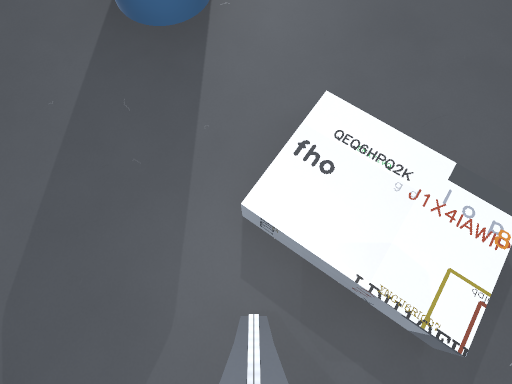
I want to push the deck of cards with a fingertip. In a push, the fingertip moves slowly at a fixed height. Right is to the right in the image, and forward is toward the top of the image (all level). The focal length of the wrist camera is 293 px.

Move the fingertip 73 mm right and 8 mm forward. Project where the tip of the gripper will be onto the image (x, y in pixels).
(480, 309)

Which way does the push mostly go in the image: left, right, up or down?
right

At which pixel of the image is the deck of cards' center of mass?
(376, 209)

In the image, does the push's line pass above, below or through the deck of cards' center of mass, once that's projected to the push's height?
Below it

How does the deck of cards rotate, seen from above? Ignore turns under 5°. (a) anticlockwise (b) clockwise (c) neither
a

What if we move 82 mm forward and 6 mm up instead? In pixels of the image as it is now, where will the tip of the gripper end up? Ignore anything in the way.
(254, 102)

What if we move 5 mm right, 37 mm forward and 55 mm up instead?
(284, 146)

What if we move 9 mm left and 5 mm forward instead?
(226, 318)

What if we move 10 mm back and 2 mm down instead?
(253, 371)
